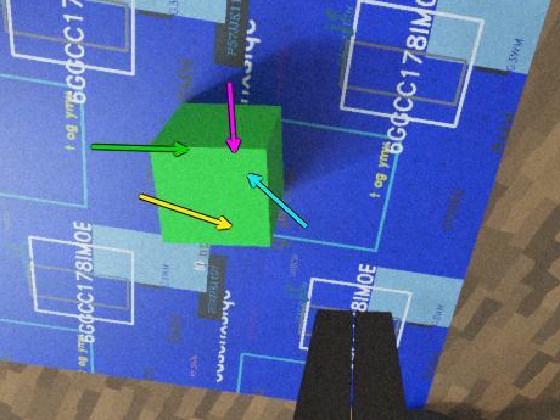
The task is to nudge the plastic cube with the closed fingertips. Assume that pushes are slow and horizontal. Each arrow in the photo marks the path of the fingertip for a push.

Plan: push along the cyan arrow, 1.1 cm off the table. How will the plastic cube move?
It slides along with almost no turn.
